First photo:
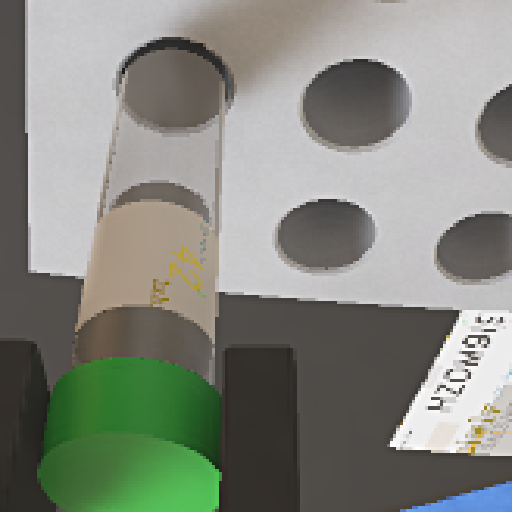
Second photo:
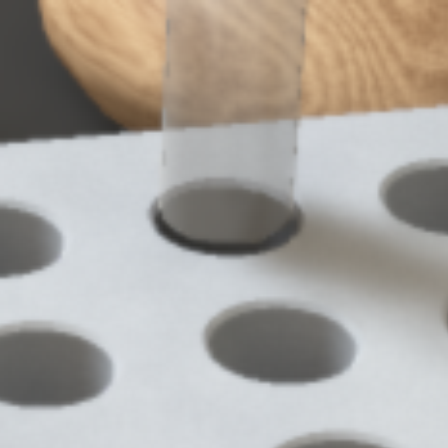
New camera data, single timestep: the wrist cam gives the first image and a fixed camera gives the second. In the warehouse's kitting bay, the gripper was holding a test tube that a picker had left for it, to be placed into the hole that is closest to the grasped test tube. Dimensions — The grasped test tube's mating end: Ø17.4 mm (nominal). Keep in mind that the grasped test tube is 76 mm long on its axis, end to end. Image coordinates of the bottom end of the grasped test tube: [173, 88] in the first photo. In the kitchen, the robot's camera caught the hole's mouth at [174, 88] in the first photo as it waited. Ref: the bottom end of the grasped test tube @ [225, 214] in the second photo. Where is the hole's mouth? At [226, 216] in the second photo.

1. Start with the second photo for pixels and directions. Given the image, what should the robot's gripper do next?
It's lined up and straight, so slide it straight in.
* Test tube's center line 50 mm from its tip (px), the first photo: [148, 314]
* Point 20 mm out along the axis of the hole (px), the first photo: [165, 165]
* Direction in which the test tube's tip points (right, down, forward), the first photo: [0.00, -0.56, 0.83]
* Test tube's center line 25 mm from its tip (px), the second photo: [235, 36]
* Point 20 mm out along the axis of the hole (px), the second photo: [233, 75]
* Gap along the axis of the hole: 0.2 mm
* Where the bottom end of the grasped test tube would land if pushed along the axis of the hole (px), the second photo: [225, 215]
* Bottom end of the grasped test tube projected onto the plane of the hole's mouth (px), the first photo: [173, 88]
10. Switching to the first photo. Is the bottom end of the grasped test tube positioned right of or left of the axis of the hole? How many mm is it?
Left, 0.2 mm
